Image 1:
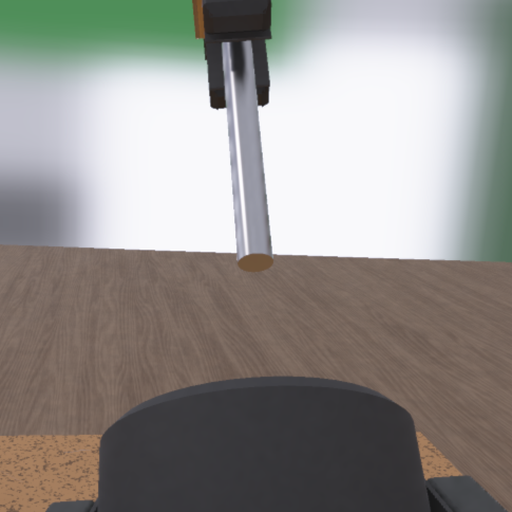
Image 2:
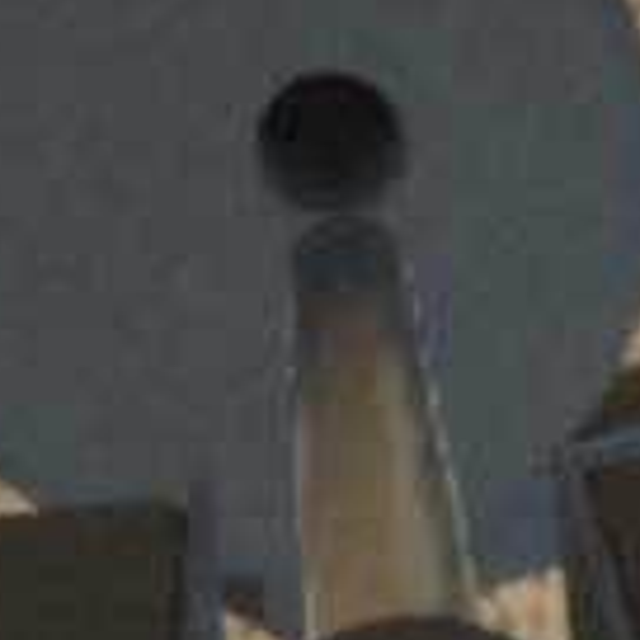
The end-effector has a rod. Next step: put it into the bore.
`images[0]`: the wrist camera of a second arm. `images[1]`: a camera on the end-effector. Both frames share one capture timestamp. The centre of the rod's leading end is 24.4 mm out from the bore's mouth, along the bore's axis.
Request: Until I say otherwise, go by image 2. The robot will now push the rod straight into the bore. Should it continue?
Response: Yes. It's lined up and straight, so push it straight in.
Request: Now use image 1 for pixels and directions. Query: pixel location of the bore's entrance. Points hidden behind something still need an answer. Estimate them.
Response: (269, 420)
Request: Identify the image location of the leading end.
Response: (255, 262)
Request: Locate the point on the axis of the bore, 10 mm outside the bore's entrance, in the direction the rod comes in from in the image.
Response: (263, 351)
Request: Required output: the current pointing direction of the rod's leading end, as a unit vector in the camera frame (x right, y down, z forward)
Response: [0.05, 0.88, -0.48]
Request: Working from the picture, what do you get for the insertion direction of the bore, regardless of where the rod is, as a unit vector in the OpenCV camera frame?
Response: [0.05, 0.88, -0.48]
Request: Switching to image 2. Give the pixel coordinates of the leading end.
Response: (346, 276)
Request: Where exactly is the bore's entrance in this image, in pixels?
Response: (329, 145)
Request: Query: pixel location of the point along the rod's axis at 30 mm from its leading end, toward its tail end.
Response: (380, 522)
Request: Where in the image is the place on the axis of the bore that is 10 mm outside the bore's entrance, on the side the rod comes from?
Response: (335, 193)
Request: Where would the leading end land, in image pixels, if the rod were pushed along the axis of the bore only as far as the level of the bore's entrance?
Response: (329, 145)
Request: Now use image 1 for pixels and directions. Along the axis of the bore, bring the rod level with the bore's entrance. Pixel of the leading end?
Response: (269, 420)
